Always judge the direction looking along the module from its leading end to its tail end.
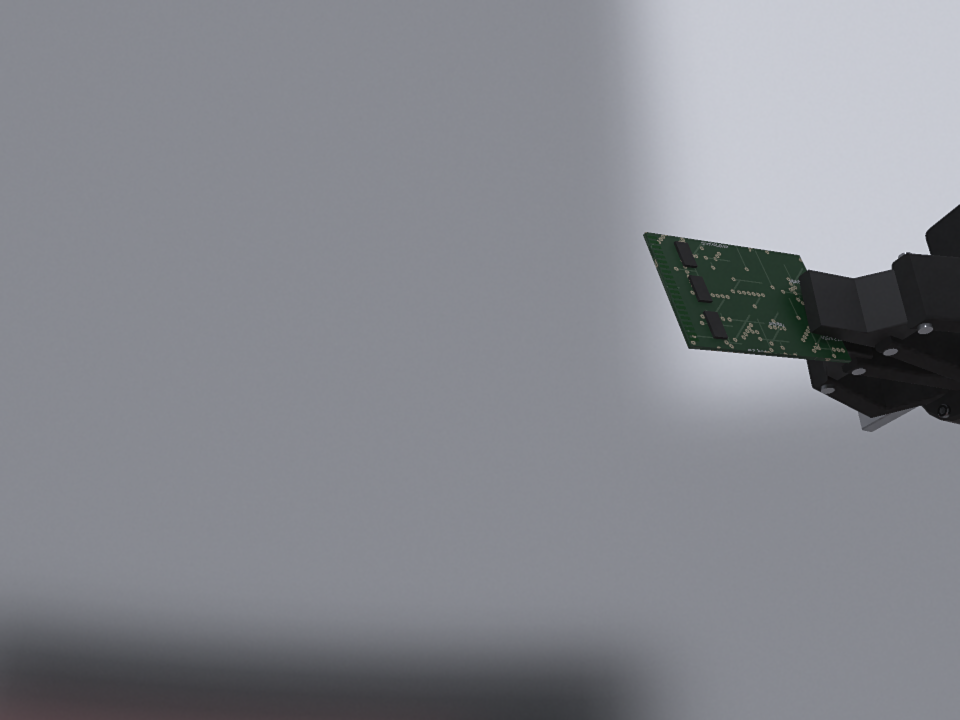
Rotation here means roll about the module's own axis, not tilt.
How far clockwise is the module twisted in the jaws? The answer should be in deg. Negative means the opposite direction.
-9

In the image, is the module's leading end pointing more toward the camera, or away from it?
toward
